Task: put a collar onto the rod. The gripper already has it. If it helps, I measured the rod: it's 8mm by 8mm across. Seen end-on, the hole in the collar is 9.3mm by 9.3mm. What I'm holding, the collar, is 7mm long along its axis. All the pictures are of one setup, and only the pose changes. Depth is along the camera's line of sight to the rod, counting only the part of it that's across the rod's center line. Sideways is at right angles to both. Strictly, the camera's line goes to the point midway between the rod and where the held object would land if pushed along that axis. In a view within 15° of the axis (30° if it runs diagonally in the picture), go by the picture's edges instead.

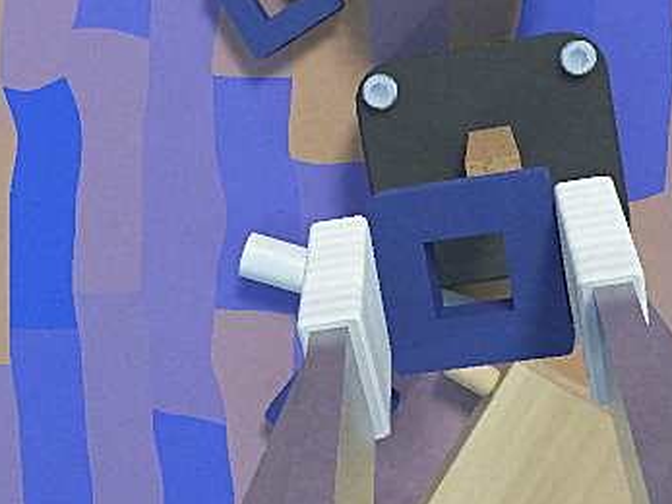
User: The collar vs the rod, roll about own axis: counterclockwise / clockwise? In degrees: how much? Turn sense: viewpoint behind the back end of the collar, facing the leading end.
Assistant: 0°

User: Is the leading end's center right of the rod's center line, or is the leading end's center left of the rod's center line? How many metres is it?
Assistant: Left, 0.0029 m

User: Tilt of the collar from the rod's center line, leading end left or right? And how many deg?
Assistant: Right, 6°
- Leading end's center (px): (475, 264)
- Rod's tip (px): (496, 185)
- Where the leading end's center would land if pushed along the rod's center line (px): (476, 225)
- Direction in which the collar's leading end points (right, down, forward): [0.15, -0.12, 0.98]

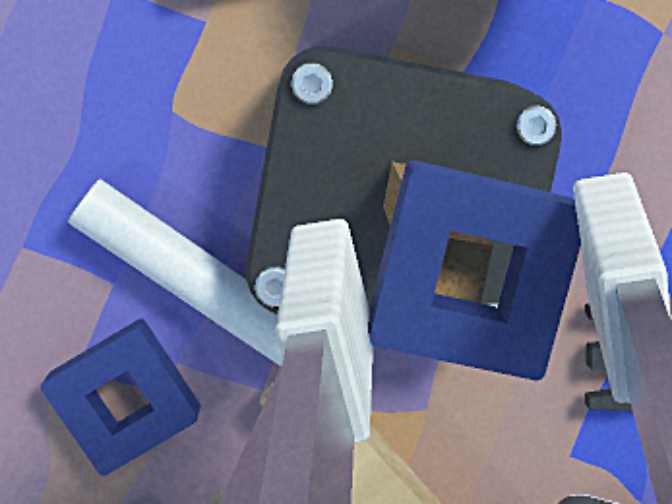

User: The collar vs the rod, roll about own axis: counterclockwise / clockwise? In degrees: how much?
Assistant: Clockwise, 3°

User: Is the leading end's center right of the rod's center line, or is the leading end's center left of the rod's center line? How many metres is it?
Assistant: Right, 0.0022 m

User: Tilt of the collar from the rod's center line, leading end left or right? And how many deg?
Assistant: 0°
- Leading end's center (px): (470, 263)
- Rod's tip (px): (455, 271)
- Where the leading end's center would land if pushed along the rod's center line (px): (469, 260)
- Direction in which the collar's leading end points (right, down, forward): [-0.10, -0.17, 0.98]

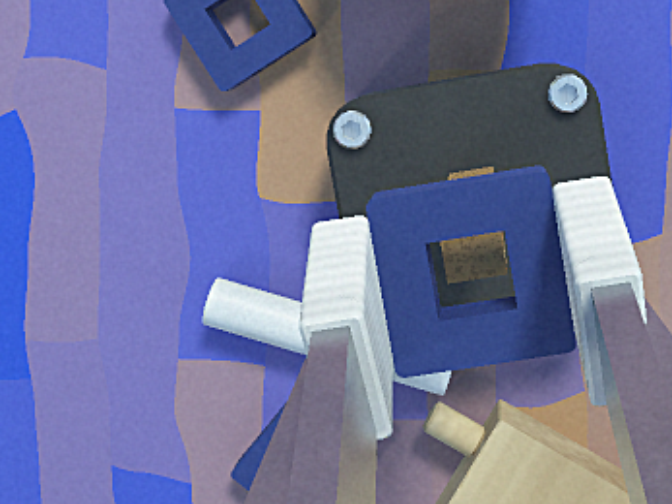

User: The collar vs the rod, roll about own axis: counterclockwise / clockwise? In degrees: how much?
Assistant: 0°

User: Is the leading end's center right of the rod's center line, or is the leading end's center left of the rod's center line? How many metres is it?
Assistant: 0.0000 m

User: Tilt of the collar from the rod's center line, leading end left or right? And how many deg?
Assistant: 0°
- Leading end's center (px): (471, 264)
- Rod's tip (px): (472, 249)
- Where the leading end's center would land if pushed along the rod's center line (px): (472, 249)
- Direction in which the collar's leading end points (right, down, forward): [0.05, -0.12, 0.99]

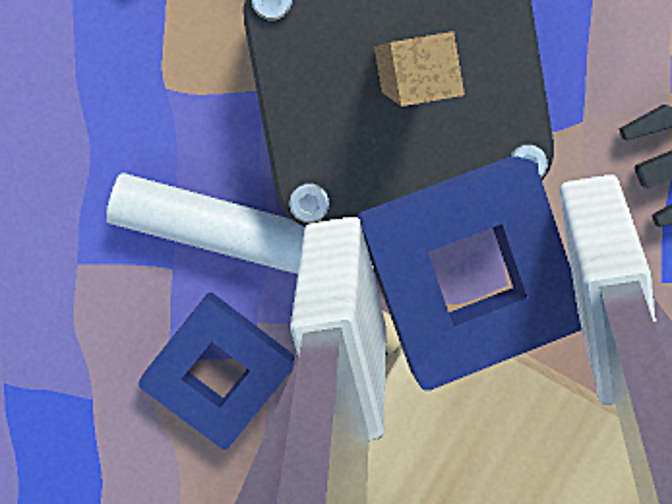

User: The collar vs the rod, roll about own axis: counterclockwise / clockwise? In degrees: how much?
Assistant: Counterclockwise, 10°

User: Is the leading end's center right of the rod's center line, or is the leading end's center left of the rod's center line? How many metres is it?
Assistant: Right, 0.0042 m

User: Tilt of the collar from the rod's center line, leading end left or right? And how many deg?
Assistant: Left, 5°
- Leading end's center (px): (465, 265)
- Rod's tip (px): (427, 68)
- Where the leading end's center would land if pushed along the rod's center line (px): (460, 258)
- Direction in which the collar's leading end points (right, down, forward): [-0.17, -0.08, 0.98]

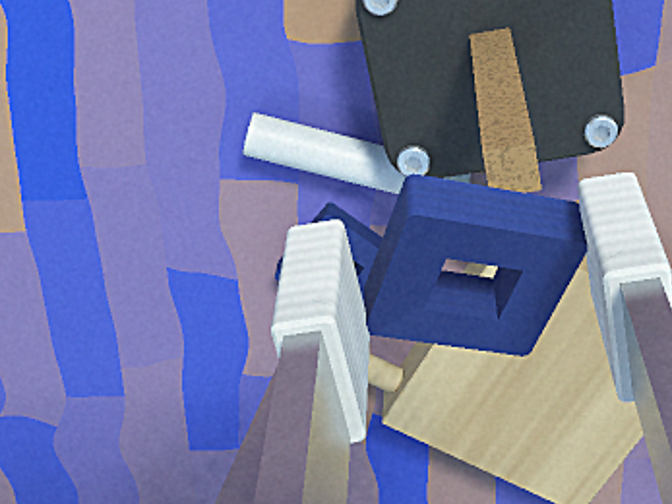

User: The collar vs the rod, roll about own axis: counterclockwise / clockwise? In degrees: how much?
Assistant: Clockwise, 26°

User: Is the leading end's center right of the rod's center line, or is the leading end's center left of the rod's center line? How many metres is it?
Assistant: Left, 0.0071 m

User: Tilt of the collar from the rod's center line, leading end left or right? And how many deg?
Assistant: 0°
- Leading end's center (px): (468, 247)
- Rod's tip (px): (512, 171)
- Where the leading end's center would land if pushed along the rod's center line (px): (460, 131)
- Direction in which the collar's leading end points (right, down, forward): [-0.04, -0.69, 0.72]

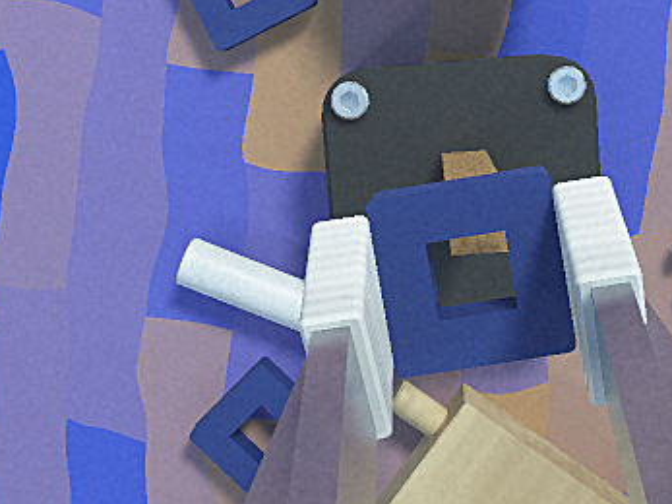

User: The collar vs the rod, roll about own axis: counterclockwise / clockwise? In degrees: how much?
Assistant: Counterclockwise, 6°

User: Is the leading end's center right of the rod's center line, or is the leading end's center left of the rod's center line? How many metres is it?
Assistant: Left, 0.0014 m

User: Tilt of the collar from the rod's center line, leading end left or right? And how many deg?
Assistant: Right, 3°
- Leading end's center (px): (471, 264)
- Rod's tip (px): (479, 223)
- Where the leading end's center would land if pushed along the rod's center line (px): (468, 247)
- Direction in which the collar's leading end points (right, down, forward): [0.05, -0.12, 0.99]
